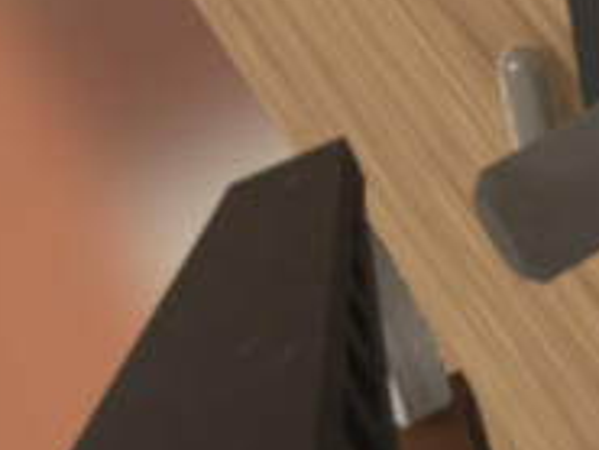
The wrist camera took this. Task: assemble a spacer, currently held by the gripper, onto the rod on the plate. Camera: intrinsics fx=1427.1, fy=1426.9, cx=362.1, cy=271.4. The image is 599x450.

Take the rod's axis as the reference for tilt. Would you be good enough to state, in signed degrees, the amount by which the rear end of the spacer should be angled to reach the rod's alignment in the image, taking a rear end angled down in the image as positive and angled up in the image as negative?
+2°

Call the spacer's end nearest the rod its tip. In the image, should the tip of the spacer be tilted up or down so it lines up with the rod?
up

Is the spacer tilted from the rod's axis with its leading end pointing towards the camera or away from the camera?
Away

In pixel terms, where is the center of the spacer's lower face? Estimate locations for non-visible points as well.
(392, 295)

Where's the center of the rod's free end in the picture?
(497, 236)

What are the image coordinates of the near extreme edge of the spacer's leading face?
(408, 286)

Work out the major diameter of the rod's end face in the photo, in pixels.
98

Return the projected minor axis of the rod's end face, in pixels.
19

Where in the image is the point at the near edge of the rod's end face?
(506, 231)

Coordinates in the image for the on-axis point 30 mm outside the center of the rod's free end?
(264, 371)

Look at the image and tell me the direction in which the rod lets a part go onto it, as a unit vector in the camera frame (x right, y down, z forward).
[0.86, -0.50, 0.09]

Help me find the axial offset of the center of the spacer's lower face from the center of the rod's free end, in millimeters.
14

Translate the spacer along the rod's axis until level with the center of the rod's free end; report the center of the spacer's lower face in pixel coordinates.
(497, 234)
